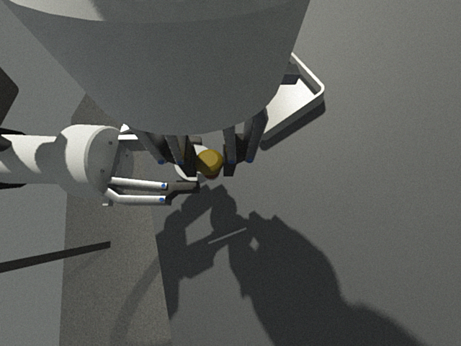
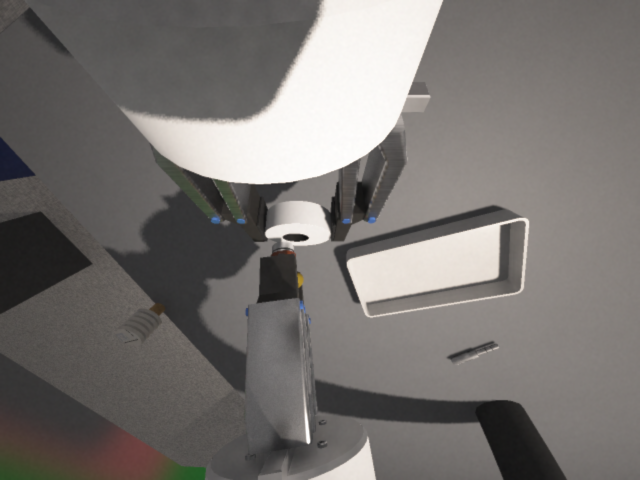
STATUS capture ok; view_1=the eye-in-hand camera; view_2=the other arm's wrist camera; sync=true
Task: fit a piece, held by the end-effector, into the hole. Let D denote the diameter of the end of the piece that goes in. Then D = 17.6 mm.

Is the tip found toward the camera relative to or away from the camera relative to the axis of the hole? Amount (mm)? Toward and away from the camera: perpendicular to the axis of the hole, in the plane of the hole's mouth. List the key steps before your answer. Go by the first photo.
The first photo: tip at (211, 174), hole at (198, 164)
The second photo: tip at (282, 246), hole at (295, 237)
Let g be the gap along the axis, d the offset away from the first photo's camera, and s the offset to the right in the first photo
s ≈ 17.5 mm
In the first photo it looks -11.3 mm out along the axis: 0.36 g + 0.92 d - 0.12 s = -11.3
In the second photo it looks 7.5 mm out along the axis: 0.95 g - 0.01 d + 0.32 s = 7.5
Solving: g = 1.9 mm, d = -10.7 mm
=> Toward, 10.7 mm

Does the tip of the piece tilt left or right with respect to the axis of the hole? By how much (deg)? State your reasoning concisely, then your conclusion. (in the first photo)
Tip at (211, 174)
30 mm back along its center line: (209, 161)
If it were straight, that would be at (214, 165)
The difference has a component of 5.6 px left
At about 1.0 px/mm, that's 5.6 / 1.0 = 5.6 mm
Its rear end leans asin(5.6 / 30) = 11° that way, so its tip points right
=> Right, 11 degrees

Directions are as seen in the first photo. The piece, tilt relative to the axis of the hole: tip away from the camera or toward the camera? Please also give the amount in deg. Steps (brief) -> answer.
Tip at (211, 174)
30 mm back along its center line: (209, 161)
If it were straight, that would be at (214, 165)
The difference has a component of 2.9 px away from the camera
At about 0.92 px/mm, that's 2.9 / 0.92 = 3.2 mm
Its rear end leans asin(3.2 / 30) = 6° that way, so its tip points toward the camera
=> Toward, 6 degrees
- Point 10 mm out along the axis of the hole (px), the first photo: (198, 160)
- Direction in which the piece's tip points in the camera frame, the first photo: [-0.03, 0.43, 0.90]
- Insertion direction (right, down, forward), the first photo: [-0.21, 0.31, 0.93]
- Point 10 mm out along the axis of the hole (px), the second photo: (295, 250)
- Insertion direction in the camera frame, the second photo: [-0.01, -0.95, 0.31]
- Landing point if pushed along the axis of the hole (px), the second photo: (283, 244)
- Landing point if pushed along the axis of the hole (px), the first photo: (211, 174)
